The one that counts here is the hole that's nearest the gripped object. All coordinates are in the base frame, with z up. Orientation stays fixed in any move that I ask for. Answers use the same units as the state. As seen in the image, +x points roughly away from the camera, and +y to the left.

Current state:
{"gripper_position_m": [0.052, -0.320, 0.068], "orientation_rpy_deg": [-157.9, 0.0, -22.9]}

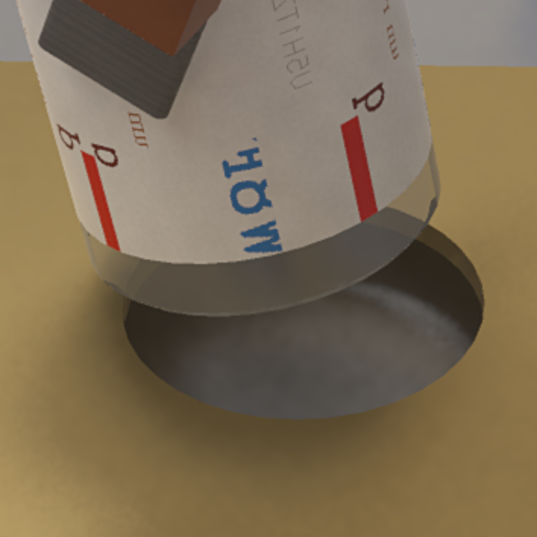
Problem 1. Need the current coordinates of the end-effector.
[0.052, -0.320, 0.068]

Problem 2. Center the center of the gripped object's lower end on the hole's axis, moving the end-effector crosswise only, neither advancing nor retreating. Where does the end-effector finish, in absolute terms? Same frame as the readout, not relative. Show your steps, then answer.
Now at [0.052, -0.320, 0.068]
Move by [-0.006, -0.006, 0.000]
x: 0.052 - 0.006 = 0.046
y: -0.320 - 0.006 = -0.326
z: 0.068 + 0.000 = 0.068
So: [0.046, -0.326, 0.068]

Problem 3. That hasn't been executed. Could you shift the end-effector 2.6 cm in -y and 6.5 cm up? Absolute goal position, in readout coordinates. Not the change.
[0.052, -0.346, 0.133]
